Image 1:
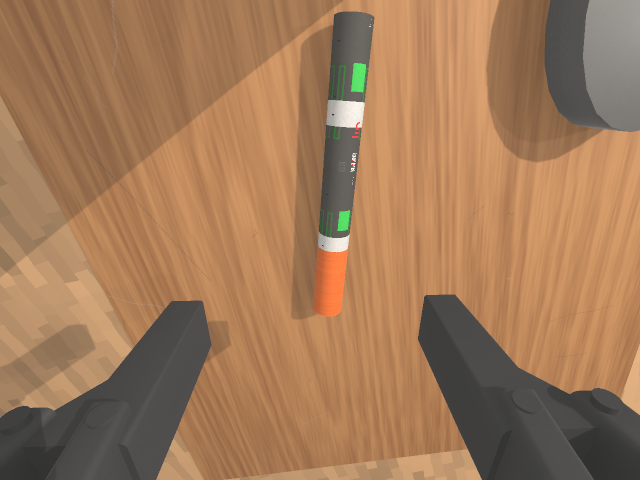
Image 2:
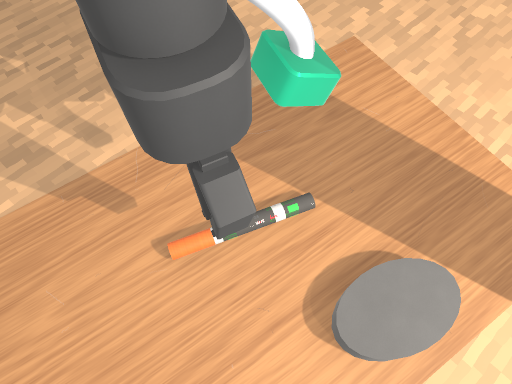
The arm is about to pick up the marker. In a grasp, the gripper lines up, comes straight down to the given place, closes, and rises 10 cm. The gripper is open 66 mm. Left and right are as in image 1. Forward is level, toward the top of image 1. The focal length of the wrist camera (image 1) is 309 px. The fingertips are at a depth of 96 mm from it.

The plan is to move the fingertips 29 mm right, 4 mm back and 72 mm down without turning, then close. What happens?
It's held firmly, and lifts cleanly.

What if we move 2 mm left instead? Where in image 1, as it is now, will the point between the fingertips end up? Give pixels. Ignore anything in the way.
(308, 321)

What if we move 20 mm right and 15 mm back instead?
(377, 355)

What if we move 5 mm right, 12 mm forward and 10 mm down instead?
(331, 271)

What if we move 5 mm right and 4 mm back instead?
(331, 331)
